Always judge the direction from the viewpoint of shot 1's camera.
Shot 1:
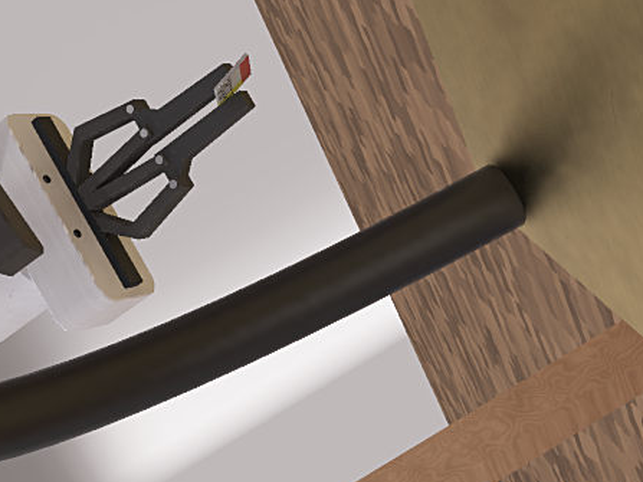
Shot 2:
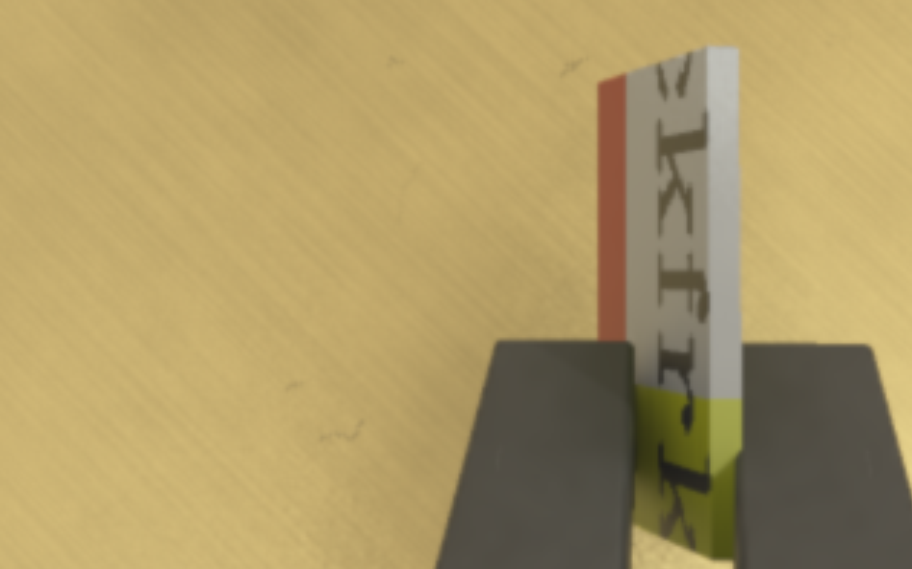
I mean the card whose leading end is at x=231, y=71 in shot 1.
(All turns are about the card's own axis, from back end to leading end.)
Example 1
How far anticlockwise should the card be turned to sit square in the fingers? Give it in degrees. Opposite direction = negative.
-20

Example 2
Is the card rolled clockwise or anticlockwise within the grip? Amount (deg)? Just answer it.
20 degrees anticlockwise
